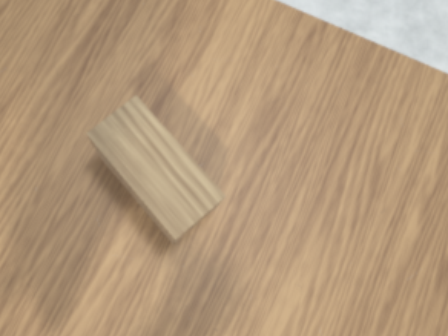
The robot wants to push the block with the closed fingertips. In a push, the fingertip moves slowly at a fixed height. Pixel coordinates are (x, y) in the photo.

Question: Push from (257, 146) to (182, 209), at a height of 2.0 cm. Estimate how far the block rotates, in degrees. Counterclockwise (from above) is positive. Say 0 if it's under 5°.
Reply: -39
